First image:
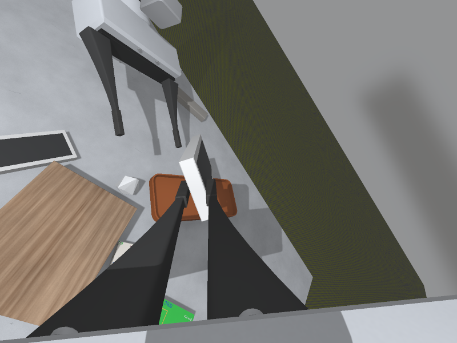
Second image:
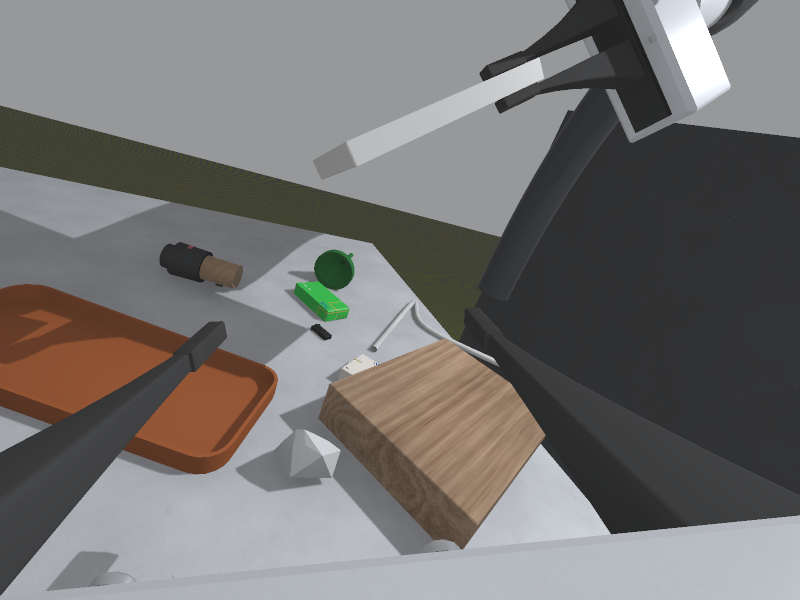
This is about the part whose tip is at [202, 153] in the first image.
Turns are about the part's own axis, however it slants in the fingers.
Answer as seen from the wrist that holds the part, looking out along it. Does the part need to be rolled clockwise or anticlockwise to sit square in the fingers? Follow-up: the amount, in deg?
Clockwise, 15°
